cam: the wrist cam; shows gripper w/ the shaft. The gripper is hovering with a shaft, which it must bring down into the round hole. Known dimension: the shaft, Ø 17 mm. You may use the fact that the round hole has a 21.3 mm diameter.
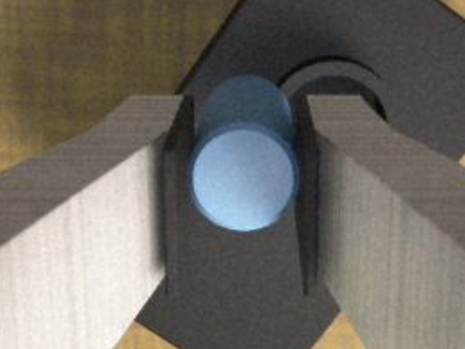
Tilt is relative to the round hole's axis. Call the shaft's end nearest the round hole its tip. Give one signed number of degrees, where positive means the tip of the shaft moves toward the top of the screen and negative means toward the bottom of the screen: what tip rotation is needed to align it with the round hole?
-1.6
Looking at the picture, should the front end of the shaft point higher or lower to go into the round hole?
lower
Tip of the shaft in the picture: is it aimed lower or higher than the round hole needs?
higher
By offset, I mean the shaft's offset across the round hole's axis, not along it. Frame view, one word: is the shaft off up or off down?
up
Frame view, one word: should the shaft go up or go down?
down
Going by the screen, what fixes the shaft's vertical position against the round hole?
Bring it lower
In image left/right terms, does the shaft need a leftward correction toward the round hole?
No
